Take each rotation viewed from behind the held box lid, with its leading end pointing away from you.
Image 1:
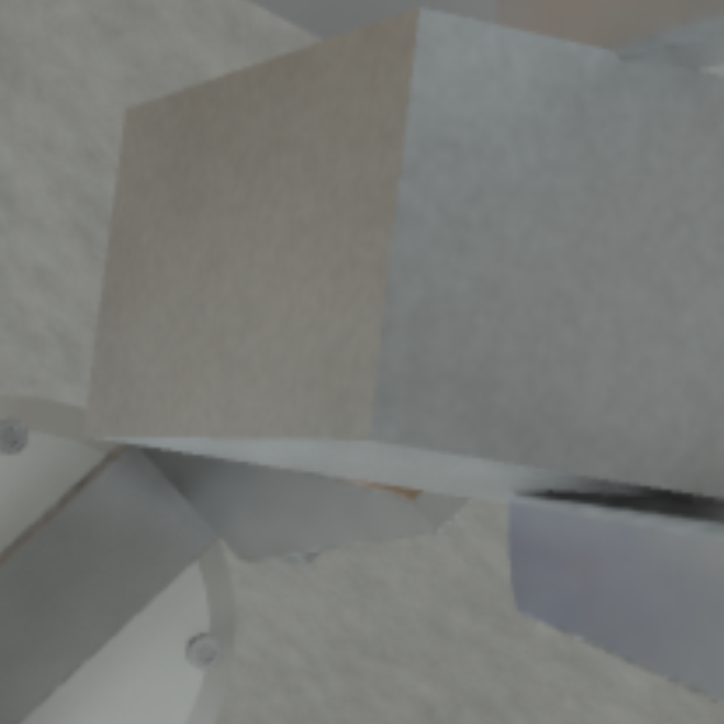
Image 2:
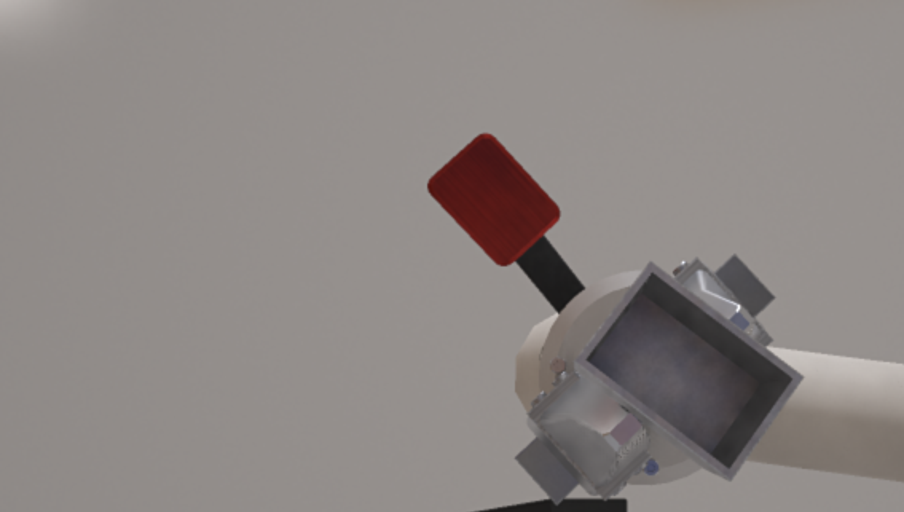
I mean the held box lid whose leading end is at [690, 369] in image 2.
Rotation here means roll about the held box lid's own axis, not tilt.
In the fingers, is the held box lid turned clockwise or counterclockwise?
clockwise
